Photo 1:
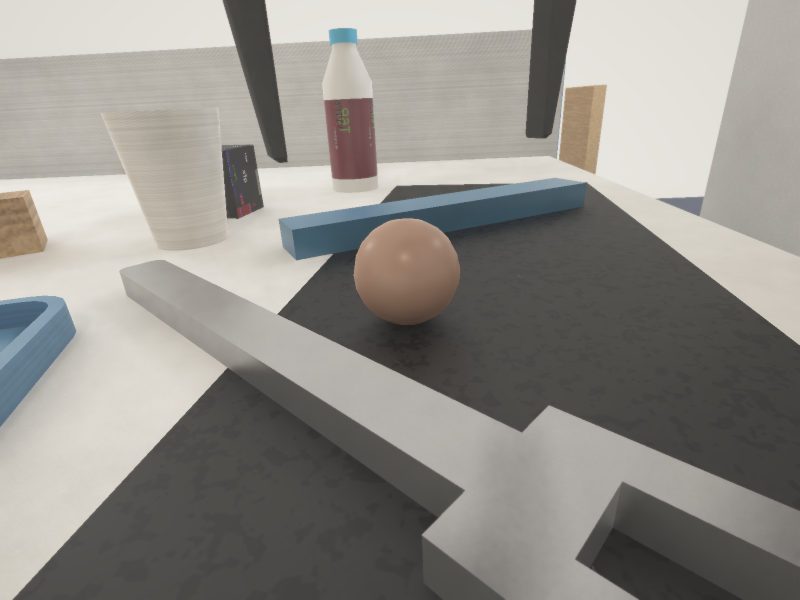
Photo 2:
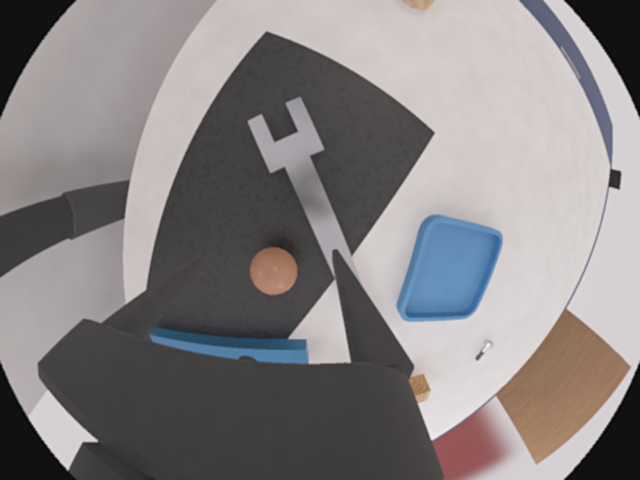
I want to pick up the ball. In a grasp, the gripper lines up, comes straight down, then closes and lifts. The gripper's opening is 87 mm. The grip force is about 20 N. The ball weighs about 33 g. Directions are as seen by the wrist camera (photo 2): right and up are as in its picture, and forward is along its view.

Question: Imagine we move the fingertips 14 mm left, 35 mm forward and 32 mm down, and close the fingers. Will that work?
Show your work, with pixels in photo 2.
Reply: Open fingertips: [218, 288] and [313, 290]
Their height above the table: 56 mm
Way in: clear.
Between the pads: nothing. They close 9 mm short of it.
Answer: No.
